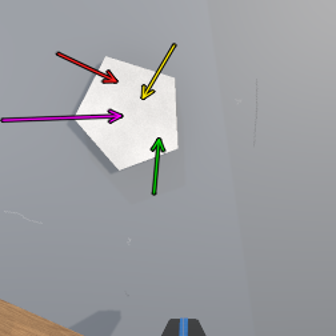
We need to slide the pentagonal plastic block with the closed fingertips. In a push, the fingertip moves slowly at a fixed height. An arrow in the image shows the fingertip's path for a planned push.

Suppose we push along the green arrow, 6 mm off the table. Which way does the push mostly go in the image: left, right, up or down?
up

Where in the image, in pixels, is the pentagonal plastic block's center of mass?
(131, 115)

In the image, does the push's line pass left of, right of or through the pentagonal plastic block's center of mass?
Right of it

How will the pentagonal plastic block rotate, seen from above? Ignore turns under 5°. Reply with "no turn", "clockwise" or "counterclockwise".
counterclockwise
